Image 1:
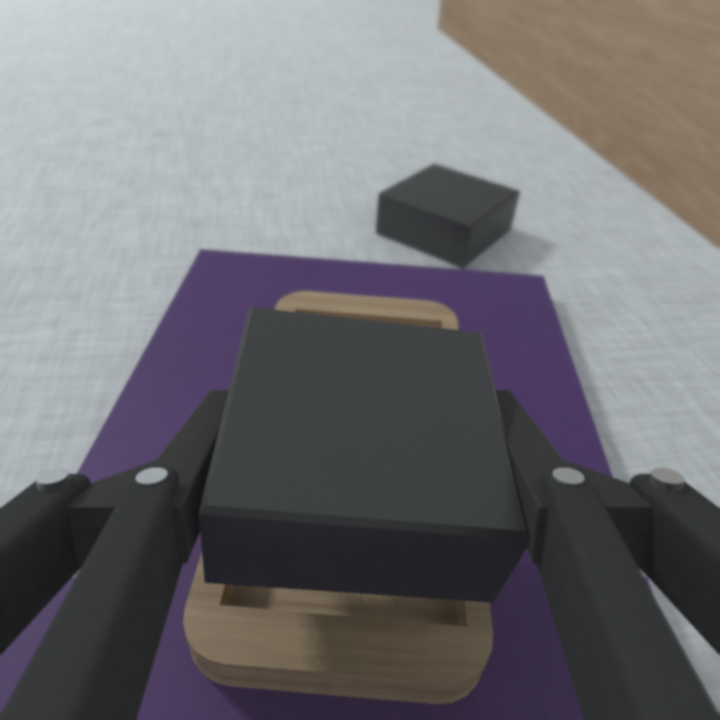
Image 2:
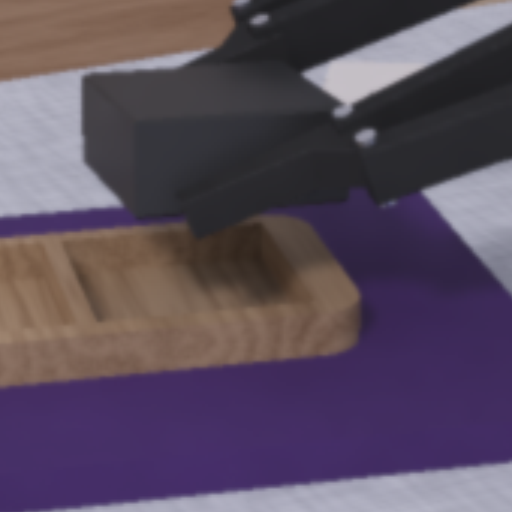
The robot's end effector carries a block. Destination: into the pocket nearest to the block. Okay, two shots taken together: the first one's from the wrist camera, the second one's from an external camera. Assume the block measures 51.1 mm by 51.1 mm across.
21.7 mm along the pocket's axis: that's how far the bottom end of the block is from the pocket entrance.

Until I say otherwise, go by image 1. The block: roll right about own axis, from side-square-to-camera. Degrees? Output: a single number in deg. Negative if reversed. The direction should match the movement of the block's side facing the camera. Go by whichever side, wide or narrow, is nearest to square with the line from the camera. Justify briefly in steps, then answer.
Across its lower end, its midline runs from (234, 467) to (467, 487)
Square to the camera, that would run from (239, 453) to (468, 502)
So it's rolled about 9° right
Answer: +9
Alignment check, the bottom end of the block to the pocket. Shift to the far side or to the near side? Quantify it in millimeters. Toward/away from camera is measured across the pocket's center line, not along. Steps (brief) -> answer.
Image 1: lower end at (353, 477), pocket at (351, 511)
Image 2: lower end at (211, 183), pocket at (183, 270)
Let g be the gap along the axis, d the offset away from image 1's camera, and s the offset to the right in image 1
s ≈ -0.3 mm
In image 1 it looks 6.8 mm out along the axis: 0.58 g + 0.82 d = 6.8
In image 2 it looks 20.5 mm out along the axis: 0.92 g - 0.08 d + 0.37 s = 20.5
Solving: g = 21.8 mm, d = -7.1 mm
Answer: far side, 7.1 mm
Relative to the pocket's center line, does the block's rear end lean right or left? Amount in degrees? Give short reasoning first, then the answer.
Lower end at (353, 477)
20 mm back along its center line: (366, 413)
If it were straight, that would be at (357, 410)
The difference has a component of 8.9 px right
At about 5.34 px/mm, that's 8.9 / 5.34 = 1.7 mm
Its rear end leans asin(1.7 / 20) = 5° that way, so its lower end points left
Answer: right, 5°
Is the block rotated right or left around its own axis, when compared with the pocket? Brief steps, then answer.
Across its lower end, its midline runs from (234, 467) to (467, 487)
Matched to the pocket, that would run from (236, 461) to (467, 493)
So it's rolled about 3° right
Answer: right
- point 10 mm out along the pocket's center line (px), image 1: (353, 485)
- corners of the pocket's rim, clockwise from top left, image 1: (265, 425), (451, 440), (466, 626), (219, 605)
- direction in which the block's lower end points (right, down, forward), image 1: [-0.14, 0.74, 0.66]
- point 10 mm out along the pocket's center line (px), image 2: (183, 231)
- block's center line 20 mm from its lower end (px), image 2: (211, 100)
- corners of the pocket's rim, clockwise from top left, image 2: (60, 240), (262, 222), (315, 301), (96, 322)
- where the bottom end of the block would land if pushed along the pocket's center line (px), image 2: (211, 267)
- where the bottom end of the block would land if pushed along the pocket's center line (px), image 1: (348, 536)
